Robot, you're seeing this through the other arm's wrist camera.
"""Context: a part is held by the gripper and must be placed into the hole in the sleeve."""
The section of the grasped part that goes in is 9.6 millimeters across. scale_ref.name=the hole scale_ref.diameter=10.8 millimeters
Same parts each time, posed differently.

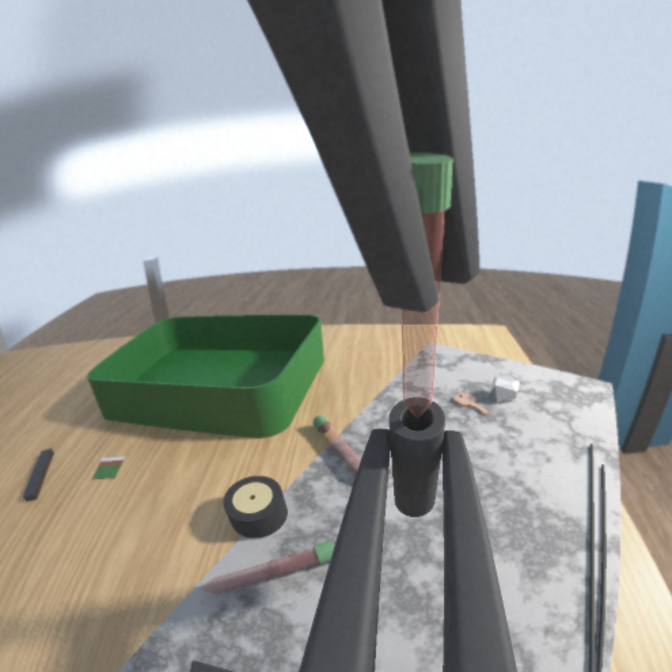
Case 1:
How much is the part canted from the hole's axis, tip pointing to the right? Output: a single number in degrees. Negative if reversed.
0
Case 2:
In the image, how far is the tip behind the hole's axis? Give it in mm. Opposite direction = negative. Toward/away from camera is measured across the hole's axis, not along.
0.0
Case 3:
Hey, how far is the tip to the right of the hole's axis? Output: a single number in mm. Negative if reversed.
0.0
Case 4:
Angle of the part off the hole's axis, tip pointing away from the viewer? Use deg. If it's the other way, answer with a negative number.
0
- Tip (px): (417, 415)
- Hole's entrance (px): (417, 417)
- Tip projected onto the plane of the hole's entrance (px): (417, 417)

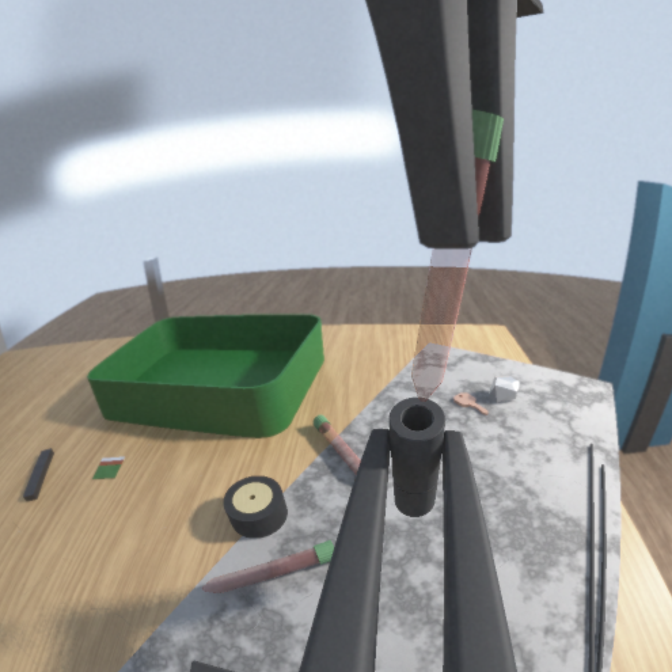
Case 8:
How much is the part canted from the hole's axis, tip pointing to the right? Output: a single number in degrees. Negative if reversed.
-7
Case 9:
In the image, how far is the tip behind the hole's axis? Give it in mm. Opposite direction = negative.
-3.0
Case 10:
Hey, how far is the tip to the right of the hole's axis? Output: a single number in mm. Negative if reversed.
+1.5
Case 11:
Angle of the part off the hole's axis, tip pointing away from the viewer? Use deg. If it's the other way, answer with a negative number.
-10
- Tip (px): (422, 399)
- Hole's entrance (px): (417, 417)
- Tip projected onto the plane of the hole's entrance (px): (421, 424)

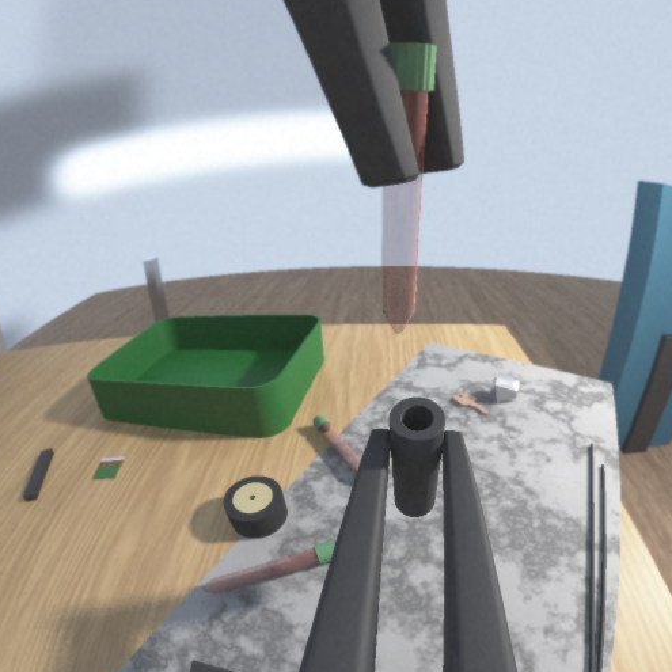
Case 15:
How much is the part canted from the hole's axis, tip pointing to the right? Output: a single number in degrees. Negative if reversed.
-2
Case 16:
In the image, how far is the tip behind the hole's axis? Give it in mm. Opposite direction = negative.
+12.8
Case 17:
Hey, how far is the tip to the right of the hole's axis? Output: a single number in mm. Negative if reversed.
-6.2
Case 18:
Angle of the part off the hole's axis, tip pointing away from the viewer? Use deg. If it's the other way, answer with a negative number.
+2
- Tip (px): (398, 331)
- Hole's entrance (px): (417, 417)
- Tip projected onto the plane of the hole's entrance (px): (399, 390)

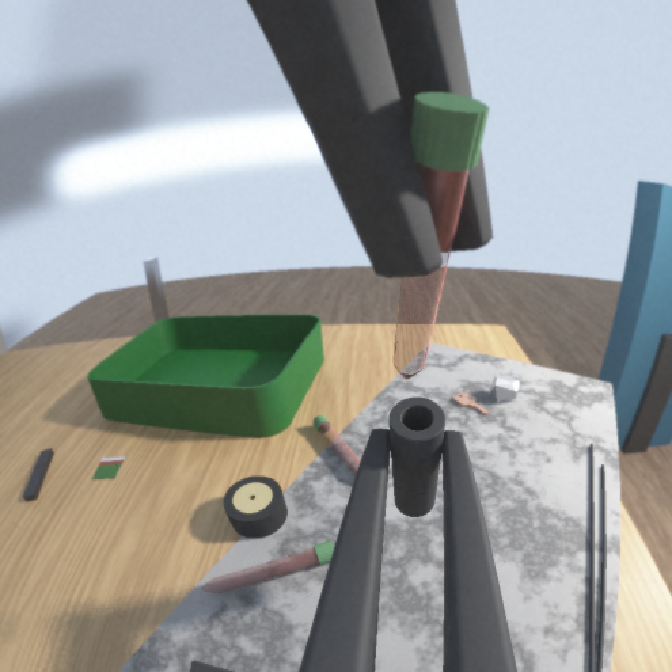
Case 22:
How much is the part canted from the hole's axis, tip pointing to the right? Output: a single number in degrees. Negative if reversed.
-5
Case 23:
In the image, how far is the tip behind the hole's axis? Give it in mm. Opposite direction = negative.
+2.9
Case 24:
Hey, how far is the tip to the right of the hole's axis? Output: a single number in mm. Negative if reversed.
-3.6
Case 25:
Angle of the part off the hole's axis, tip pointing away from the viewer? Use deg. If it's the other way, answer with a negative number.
+12
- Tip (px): (406, 376)
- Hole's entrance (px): (417, 417)
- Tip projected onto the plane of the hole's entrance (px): (406, 411)

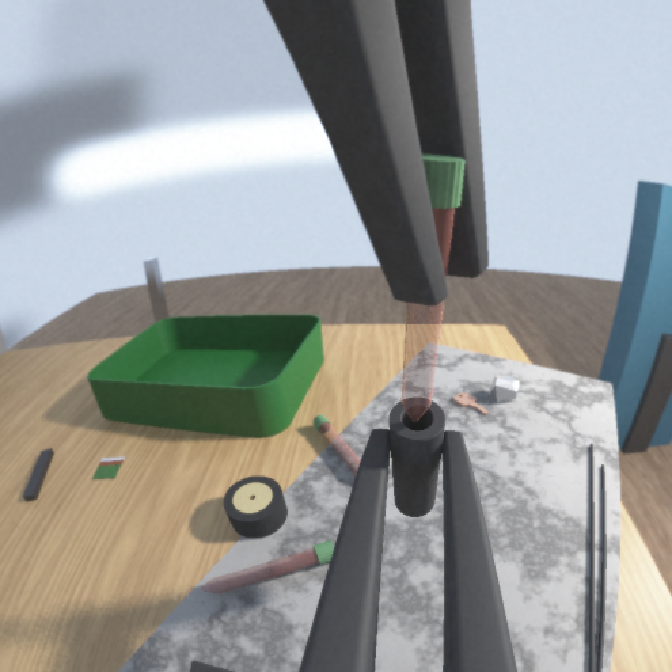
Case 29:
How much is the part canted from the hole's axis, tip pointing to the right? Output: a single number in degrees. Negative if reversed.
-3
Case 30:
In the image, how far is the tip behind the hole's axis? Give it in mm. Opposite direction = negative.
-1.5
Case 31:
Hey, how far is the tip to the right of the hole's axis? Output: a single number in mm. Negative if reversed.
-0.9
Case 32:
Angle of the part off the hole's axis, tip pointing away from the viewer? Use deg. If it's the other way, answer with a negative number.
-5
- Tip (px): (414, 419)
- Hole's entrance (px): (417, 417)
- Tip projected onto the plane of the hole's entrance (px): (414, 420)

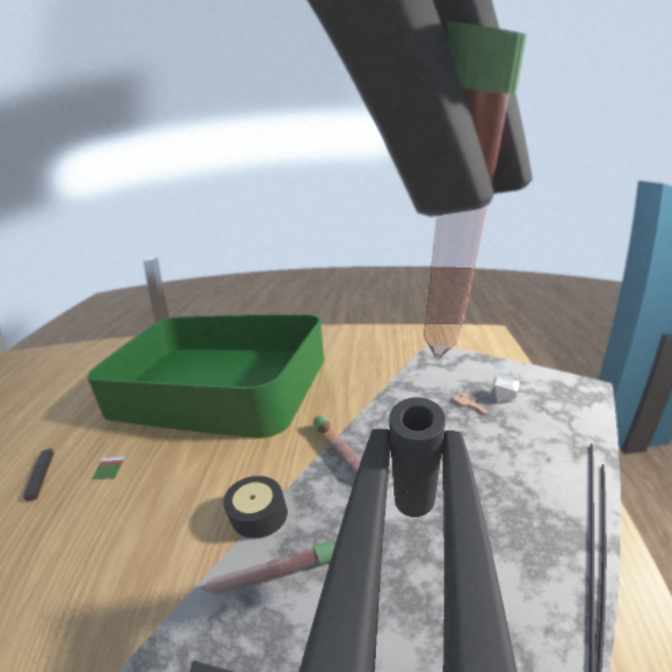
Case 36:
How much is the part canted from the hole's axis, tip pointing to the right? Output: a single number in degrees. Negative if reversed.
-3
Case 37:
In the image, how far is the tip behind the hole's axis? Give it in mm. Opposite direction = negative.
-0.8
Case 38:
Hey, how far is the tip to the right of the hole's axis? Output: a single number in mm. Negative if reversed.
+5.4
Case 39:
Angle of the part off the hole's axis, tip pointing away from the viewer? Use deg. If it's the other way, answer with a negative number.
+9
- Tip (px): (437, 355)
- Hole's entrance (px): (417, 417)
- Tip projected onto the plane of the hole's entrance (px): (433, 420)

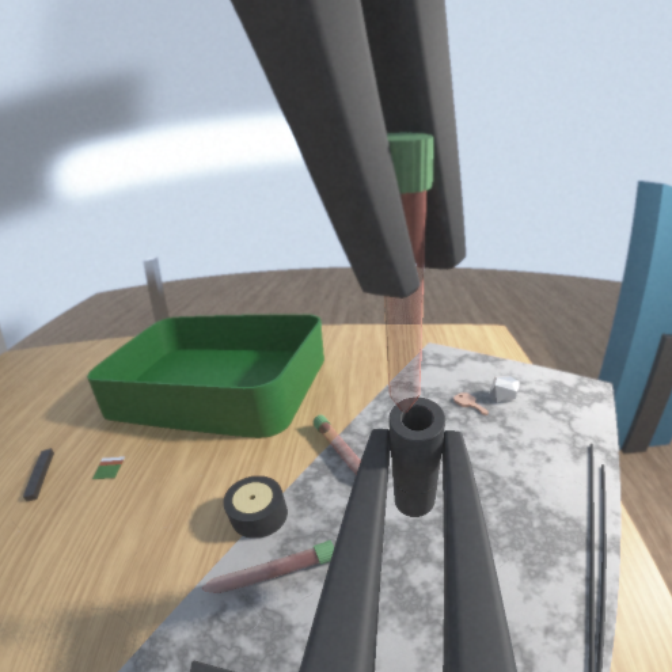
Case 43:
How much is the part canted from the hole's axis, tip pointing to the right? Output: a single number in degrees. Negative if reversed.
0
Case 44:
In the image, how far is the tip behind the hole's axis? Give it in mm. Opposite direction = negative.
-2.1
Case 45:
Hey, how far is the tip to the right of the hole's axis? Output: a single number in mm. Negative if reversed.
-4.2
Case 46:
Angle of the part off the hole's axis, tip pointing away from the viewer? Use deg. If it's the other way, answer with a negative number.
0
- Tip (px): (404, 410)
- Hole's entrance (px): (417, 417)
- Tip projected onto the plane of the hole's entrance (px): (404, 422)

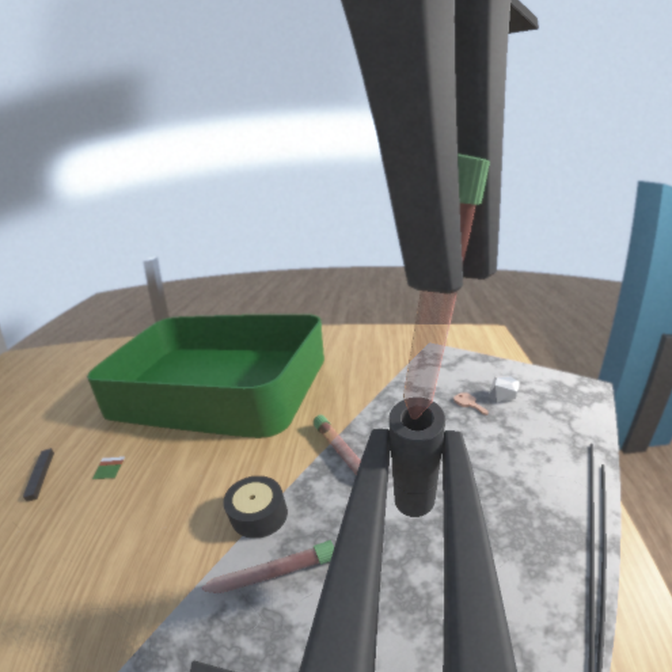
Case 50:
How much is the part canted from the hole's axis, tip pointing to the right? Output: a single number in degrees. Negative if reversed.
-7
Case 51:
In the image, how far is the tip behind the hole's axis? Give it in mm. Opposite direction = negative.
-1.2
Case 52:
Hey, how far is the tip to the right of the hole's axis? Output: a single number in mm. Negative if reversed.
-1.1
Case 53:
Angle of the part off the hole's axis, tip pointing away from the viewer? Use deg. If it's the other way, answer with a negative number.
-8
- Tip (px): (414, 417)
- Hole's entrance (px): (417, 417)
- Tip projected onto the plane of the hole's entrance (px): (414, 420)
